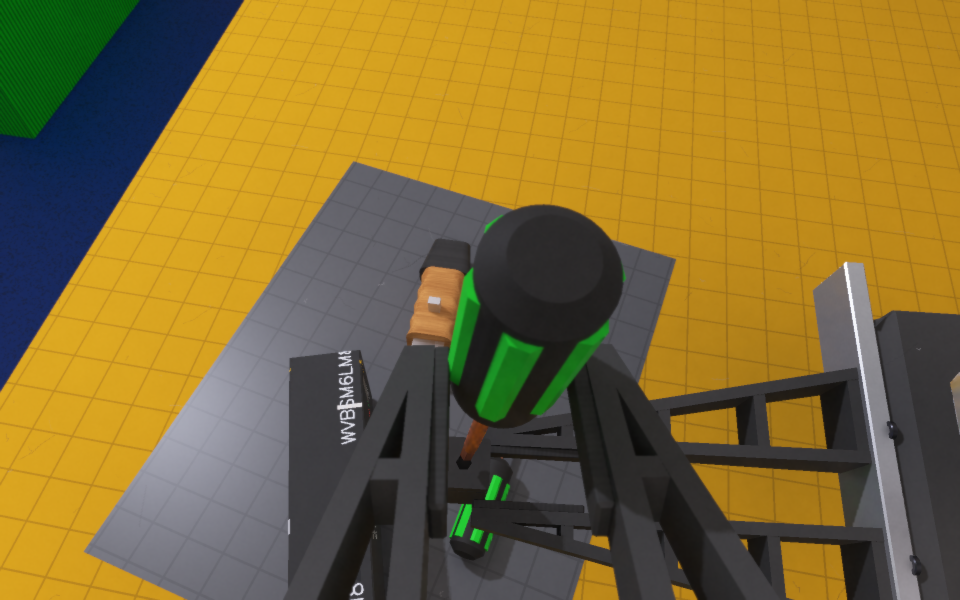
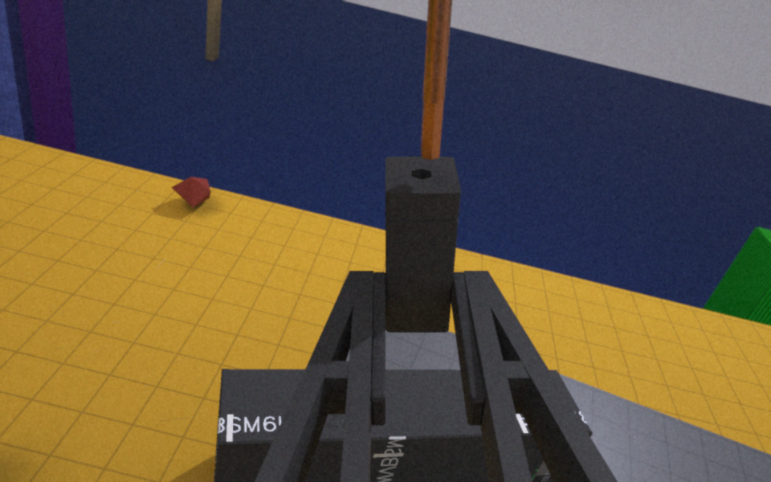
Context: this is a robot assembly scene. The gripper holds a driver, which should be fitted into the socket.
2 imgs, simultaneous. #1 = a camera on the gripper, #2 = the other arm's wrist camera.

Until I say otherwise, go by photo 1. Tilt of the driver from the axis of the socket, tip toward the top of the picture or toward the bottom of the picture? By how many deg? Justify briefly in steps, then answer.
Tip at (466, 454)
50 mm back along its center line: (491, 399)
If it were straight, that would be at (472, 401)
The difference has a component of 2.1 px toward the top of the picture
At about 5.65 px/mm, that's 2.1 / 5.65 = 0.4 mm
Its back end leans asin(0.4 / 50) = 0° that way
=> 0°
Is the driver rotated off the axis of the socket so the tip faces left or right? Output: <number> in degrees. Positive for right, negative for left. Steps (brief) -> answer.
Tip at (466, 454)
50 mm back along its center line: (491, 399)
If it were straight, that would be at (472, 401)
The difference has a component of 18.9 px right
At about 5.78 px/mm, that's 18.9 / 5.78 = 3.3 mm
Its back end leans asin(3.3 / 50) = 4° that way, so its tip points left
=> -4
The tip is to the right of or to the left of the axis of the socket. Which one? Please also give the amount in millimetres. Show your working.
Tip at (466, 454), socket at (463, 462)
Gap along the axis ≈ 3.6 mm
Pushed straight in, it lands at (466, 457)
Its miss has a component of 2.6 px right
Scale that way ≈ 4.15 px/mm
Offset = 2.6 / 4.15 = 0.6 mm
=> right, 0.6 mm
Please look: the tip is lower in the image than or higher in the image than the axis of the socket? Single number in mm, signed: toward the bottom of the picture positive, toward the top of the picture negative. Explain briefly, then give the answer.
Tip at (466, 454), socket at (463, 462)
Gap along the axis ≈ 3.6 mm
Pushed straight in, it lands at (466, 457)
Its miss has a component of 4.9 px toward the top of the picture
Scale that way ≈ 4.19 px/mm
Offset = 4.9 / 4.19 = 1.2 mm
=> -1.2
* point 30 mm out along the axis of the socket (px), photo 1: (466, 436)
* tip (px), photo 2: (429, 156)
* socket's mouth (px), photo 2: (421, 173)
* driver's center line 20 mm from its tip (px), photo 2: (438, 34)
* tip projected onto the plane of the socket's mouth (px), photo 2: (428, 175)
